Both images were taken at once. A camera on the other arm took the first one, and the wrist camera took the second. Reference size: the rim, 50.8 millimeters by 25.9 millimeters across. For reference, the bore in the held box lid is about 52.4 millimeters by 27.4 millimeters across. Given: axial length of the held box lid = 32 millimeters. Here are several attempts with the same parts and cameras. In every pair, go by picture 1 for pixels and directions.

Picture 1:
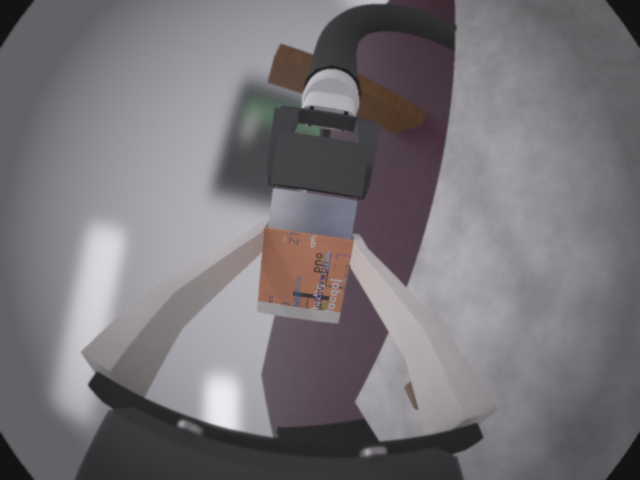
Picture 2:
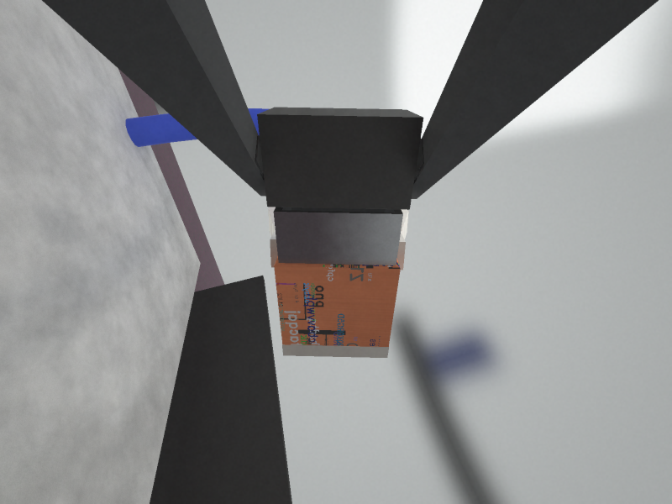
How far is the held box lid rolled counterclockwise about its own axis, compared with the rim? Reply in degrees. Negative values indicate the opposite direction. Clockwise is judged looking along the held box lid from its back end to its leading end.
0.0
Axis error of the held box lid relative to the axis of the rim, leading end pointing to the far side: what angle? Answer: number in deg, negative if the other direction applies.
0.0
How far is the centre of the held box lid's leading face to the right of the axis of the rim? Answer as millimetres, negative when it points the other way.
0
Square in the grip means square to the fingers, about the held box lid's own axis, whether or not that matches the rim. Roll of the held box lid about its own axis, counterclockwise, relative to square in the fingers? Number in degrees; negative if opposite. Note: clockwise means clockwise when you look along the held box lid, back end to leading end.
0.0
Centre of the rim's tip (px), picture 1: (315, 194)
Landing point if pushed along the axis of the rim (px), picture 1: (315, 194)
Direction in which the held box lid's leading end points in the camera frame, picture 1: [-0.15, 0.97, 0.16]

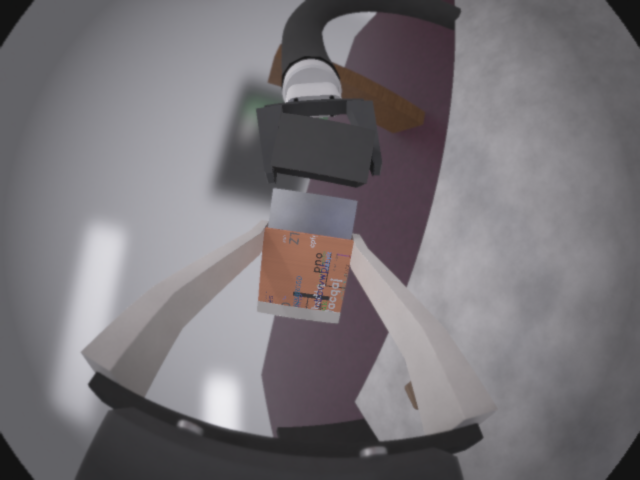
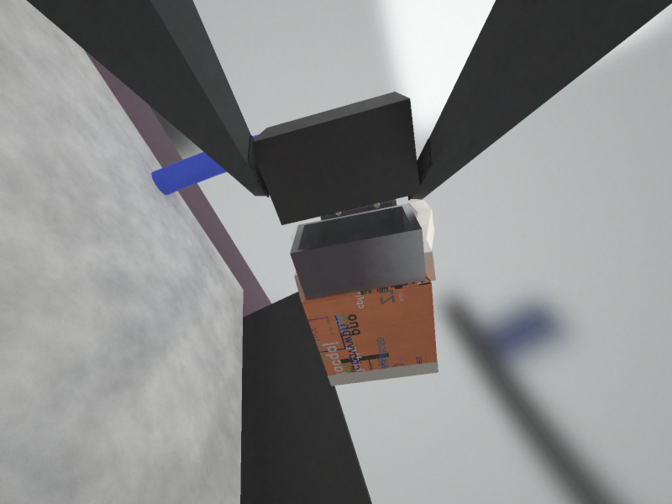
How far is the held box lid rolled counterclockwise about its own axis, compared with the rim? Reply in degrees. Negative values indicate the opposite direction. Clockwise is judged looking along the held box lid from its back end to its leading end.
0.0
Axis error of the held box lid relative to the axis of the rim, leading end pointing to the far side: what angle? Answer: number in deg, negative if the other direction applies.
-1.9
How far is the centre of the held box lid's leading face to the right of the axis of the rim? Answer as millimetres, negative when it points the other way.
0
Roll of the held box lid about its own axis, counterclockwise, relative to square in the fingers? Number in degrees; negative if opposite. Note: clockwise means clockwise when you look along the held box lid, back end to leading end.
0.5
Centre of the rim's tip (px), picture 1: (315, 194)
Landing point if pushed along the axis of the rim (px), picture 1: (315, 194)
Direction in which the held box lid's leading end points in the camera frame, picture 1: [-0.18, 0.97, 0.13]

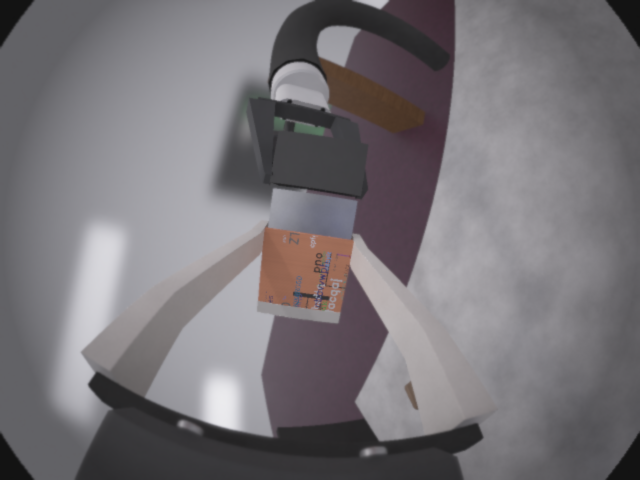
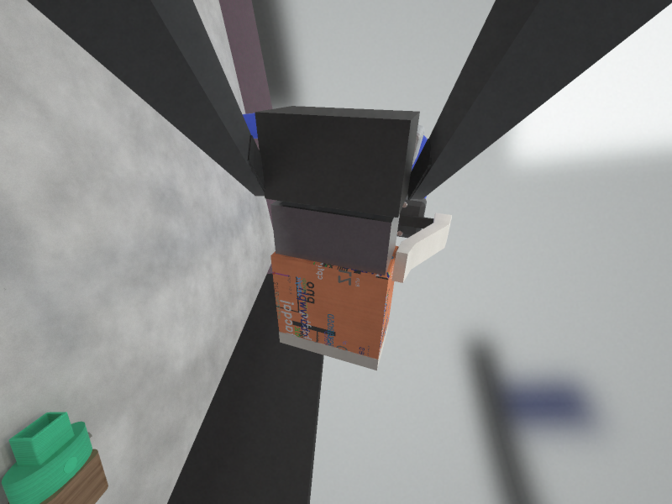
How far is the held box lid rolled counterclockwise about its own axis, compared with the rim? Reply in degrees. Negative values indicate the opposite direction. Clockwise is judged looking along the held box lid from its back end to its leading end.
0.0
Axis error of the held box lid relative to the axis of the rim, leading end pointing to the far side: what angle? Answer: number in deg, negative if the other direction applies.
-0.4
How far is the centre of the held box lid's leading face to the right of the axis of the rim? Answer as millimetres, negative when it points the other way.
-1
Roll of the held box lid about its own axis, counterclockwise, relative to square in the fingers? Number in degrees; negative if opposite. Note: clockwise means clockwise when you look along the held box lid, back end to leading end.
-18.2
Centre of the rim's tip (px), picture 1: (315, 194)
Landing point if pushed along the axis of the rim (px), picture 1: (314, 194)
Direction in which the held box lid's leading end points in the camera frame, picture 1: [-0.15, 0.98, 0.16]
